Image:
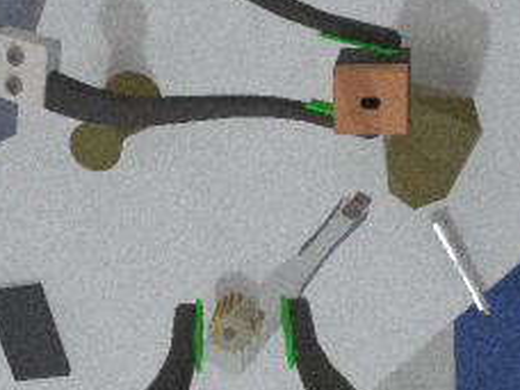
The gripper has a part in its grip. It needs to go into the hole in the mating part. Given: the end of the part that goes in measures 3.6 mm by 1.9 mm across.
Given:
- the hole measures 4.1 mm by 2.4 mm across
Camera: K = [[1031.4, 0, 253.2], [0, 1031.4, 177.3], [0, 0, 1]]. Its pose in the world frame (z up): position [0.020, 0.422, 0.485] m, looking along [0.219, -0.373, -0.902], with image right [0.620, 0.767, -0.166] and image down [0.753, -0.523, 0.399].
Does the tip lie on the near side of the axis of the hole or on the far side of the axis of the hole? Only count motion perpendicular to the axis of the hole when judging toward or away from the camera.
far side
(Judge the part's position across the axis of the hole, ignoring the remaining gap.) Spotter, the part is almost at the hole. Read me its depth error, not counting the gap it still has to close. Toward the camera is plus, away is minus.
-17 mm
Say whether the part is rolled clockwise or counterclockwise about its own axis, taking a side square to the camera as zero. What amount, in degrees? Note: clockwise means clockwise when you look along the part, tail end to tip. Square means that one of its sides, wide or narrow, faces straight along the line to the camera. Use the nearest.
Can't tell exactly from this view: somewhere between 5° counterclockwise and 38° counterclockwise. I'd look again from closer, or from another side.
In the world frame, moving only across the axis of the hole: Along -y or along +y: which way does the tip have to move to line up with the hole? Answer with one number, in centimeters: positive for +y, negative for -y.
1.1
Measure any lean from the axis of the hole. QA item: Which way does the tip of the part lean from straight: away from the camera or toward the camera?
The tip leans 11° toward the camera.
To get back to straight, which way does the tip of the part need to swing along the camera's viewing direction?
Away from the camera
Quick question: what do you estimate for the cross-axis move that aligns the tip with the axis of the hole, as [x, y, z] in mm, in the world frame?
[-13.4, 10.6, -1.2]
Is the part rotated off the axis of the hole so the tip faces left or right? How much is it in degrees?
right, 18°
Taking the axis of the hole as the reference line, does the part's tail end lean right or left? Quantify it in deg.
left, 18°
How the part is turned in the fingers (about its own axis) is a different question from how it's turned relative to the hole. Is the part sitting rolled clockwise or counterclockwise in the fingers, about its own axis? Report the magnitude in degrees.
Unclear from this view: somewhere between 43° clockwise and 10° clockwise. A closer look or another angle would help.
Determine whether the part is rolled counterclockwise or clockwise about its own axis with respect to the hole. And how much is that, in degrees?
Hard to tell from this view: somewhere between 38° clockwise and 5° clockwise. A closer look or another angle would help.
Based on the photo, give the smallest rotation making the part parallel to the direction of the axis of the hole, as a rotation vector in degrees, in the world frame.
[-20, 5, -1]
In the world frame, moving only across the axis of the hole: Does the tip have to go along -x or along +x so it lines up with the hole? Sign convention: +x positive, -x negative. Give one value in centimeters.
-1.3
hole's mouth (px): (370, 103)
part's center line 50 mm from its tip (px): (247, 328)
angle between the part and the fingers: 33°
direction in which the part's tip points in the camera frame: [0.47, -0.43, 0.77]
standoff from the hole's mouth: 1.1 cm
